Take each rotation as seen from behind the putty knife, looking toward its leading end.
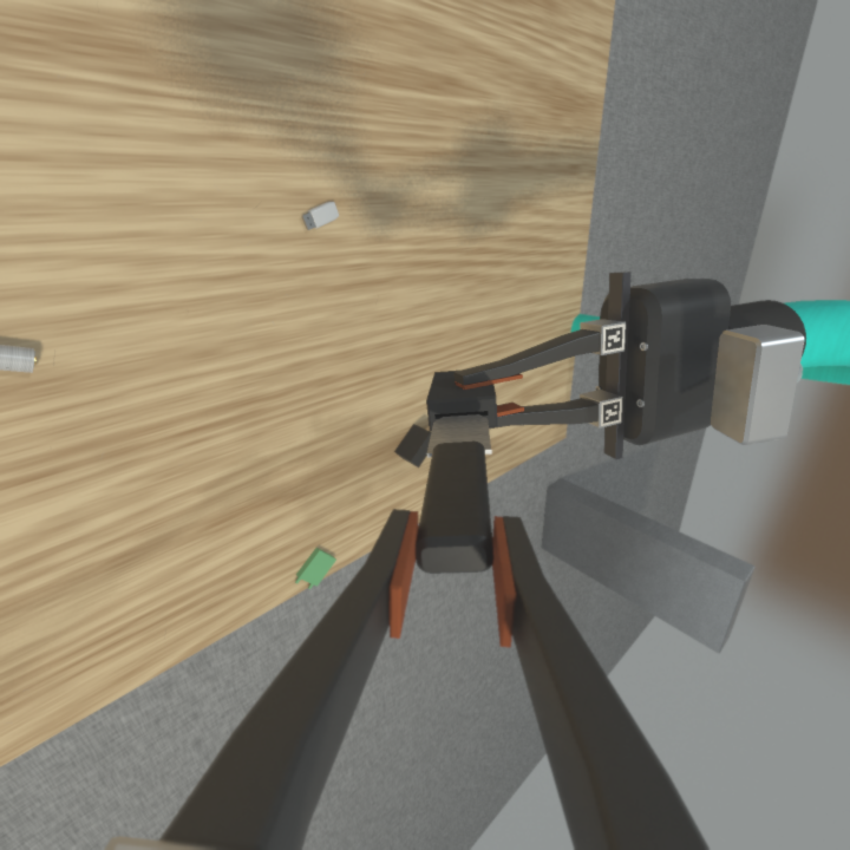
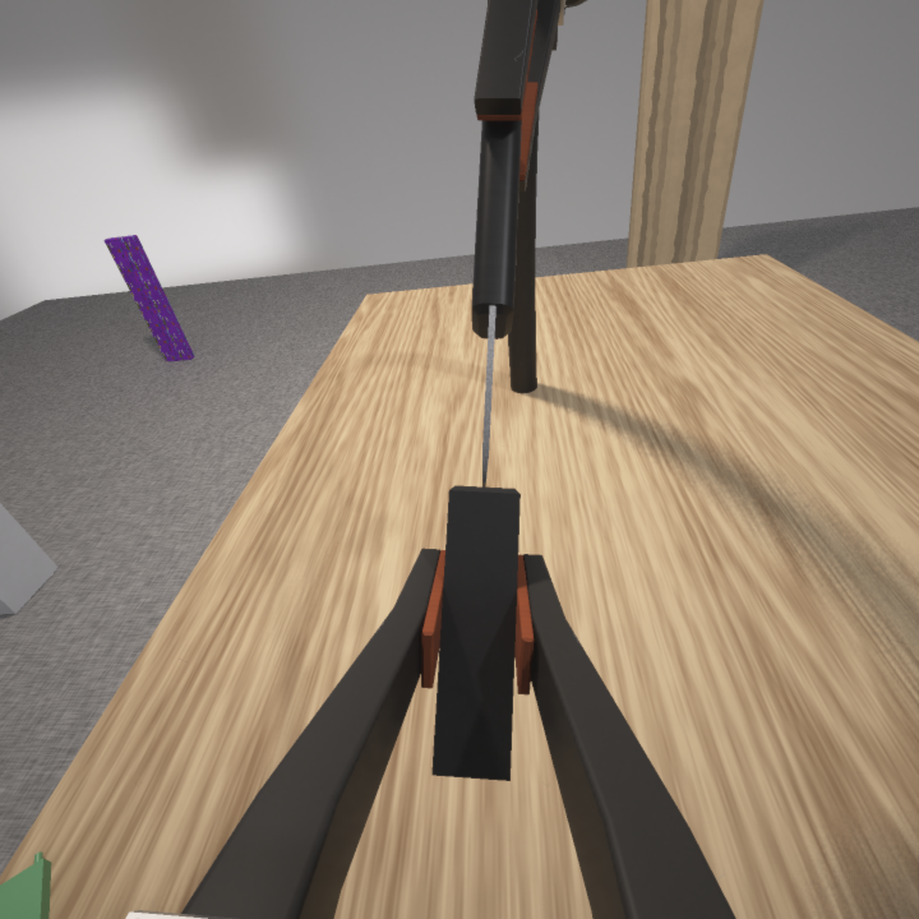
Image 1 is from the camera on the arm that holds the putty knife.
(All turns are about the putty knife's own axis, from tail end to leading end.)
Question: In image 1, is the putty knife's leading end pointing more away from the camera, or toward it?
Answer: away
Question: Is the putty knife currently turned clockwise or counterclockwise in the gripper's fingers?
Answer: counterclockwise
